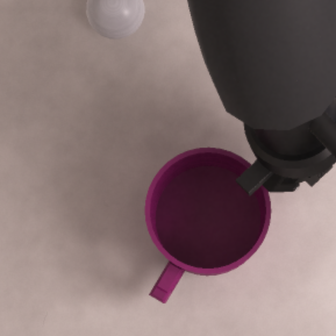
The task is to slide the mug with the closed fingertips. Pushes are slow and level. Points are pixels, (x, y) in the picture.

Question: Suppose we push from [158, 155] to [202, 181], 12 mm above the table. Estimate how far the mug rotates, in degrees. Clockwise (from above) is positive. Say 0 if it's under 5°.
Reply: 14
